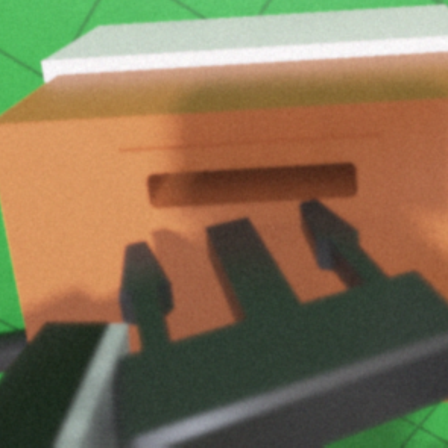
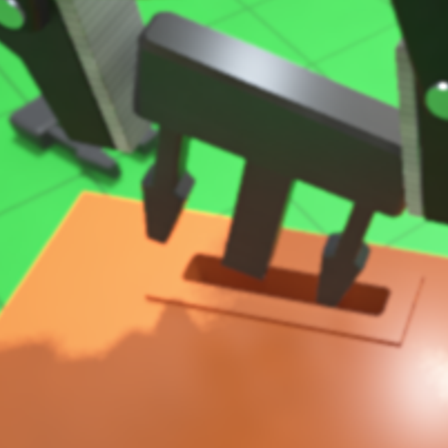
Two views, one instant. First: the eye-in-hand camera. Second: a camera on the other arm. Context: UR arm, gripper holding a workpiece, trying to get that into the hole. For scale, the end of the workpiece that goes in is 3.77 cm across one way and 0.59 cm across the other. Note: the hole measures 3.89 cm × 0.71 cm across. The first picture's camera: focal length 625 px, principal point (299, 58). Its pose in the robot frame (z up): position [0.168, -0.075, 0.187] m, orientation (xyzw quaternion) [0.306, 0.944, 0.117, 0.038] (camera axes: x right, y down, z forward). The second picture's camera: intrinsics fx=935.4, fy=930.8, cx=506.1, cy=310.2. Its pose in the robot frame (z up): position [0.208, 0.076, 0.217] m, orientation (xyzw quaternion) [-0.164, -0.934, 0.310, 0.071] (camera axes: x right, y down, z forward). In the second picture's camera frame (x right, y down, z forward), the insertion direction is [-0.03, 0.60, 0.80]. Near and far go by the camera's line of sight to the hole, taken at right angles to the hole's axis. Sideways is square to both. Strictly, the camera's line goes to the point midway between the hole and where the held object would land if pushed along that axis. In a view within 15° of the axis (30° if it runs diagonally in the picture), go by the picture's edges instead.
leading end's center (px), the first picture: (227, 235)
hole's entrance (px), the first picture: (252, 185)
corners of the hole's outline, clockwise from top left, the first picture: (145, 174), (356, 161), (357, 197), (150, 209)
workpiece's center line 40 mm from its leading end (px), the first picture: (309, 394)
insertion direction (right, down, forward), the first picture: [0.00, -0.24, 0.97]
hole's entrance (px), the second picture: (285, 284)
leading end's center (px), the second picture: (247, 262)
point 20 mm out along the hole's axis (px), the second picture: (267, 209)
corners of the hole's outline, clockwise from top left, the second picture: (194, 251), (393, 288), (382, 318), (178, 279)
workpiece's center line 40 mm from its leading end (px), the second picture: (290, 101)
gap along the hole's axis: 10.2 mm
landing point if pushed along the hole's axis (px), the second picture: (258, 298)
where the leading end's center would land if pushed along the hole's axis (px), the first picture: (233, 207)
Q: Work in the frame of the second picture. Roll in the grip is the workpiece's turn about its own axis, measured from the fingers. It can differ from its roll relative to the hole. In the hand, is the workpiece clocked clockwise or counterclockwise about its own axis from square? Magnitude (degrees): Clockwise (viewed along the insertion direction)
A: counterclockwise, 5 degrees
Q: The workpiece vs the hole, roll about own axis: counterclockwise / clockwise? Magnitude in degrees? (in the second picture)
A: counterclockwise, 1 degree
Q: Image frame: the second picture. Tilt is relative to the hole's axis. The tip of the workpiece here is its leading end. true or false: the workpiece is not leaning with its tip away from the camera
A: false
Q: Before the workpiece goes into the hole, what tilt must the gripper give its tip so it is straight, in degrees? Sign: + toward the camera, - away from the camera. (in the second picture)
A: +9°
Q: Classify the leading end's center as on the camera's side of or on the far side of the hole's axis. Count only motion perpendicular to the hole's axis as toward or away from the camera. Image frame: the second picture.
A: camera's side
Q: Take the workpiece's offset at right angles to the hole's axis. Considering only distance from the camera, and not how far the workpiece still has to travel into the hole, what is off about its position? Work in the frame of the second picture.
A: It is too close to the camera
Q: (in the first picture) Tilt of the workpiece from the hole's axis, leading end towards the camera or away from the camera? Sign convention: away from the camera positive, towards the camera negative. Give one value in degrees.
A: 7
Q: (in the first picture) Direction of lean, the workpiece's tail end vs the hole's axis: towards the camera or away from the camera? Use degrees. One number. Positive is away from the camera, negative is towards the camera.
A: -7
